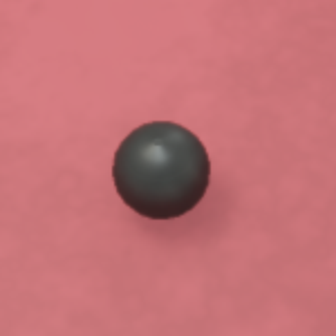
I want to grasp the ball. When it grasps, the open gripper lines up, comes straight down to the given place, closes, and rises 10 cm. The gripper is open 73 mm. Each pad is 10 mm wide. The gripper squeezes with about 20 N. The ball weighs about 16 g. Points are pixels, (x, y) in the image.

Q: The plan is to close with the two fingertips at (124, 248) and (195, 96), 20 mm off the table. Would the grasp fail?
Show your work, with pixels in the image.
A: Way in: clear.
The fingers overlap it by 18 mm from their tips.
Width at the pads: 35 mm
Once gripped, the pads press on it about 10° from head-on.
Weight: about 16 g
Center of mass: (161, 170), 0 mm horizontally from the middle of where it's gripped
The pads can hold that.
Answer: No.
